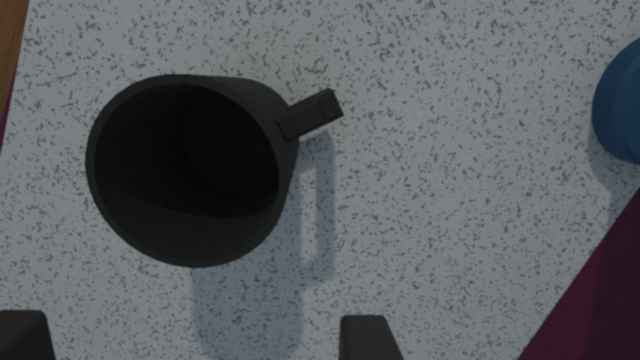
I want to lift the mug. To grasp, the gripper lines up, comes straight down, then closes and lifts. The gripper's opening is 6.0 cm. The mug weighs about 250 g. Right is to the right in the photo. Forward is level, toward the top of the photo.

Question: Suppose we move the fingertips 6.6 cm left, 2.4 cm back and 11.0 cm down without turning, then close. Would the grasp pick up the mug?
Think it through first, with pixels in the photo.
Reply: Open fingertips: (90, 236) and (203, 238)
Their height above the table: 6.4 cm
Way in: a finger hits the mug at (199, 266).
Answer: No.

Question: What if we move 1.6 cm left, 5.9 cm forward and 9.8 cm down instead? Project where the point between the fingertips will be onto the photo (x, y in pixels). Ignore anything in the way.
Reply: (223, 74)

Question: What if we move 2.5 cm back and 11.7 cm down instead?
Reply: (271, 232)

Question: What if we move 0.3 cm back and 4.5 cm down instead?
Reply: (242, 260)

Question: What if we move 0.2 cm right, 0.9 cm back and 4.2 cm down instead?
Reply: (247, 281)

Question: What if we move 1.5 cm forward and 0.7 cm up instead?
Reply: (176, 315)
